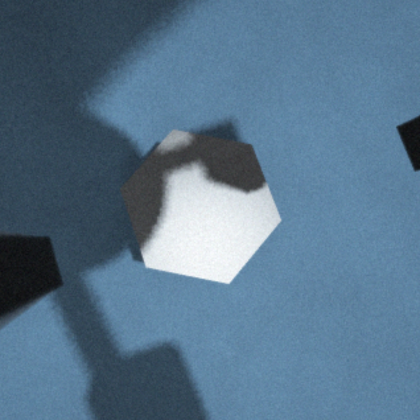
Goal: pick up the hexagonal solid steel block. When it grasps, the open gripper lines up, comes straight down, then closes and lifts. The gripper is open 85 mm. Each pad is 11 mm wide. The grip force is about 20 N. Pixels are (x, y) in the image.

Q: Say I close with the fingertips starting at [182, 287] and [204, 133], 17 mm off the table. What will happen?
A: It's held firmly, and lifts cleanly.
